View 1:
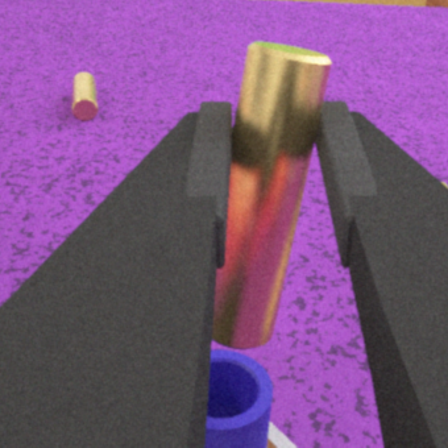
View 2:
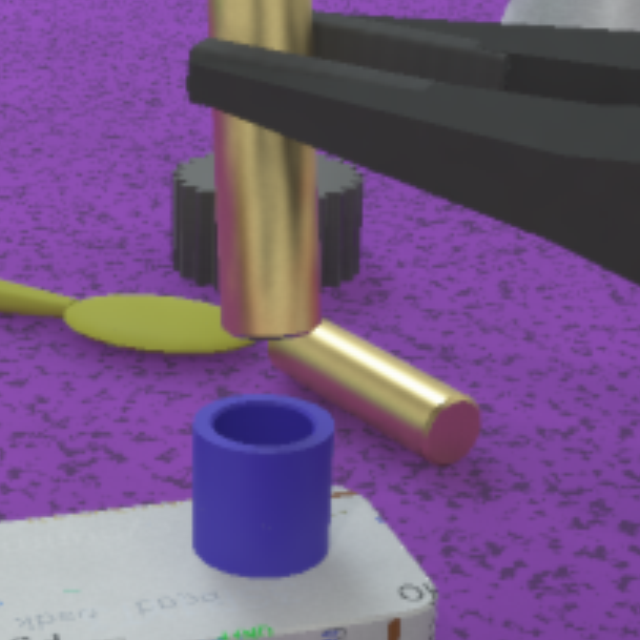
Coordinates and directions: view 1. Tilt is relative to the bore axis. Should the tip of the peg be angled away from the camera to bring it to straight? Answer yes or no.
yes

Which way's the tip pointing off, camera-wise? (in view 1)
Toward the camera.

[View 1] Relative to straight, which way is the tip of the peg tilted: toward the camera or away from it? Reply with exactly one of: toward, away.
toward

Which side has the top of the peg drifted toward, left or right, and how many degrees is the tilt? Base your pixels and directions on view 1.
Right, 6°

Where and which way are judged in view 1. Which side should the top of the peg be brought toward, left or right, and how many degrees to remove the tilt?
Left, 6°

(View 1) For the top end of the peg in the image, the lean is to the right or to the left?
right

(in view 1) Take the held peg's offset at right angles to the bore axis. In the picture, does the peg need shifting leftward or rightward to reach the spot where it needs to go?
It needs shifting leftward.

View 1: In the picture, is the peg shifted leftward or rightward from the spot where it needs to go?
It's shifted rightward.
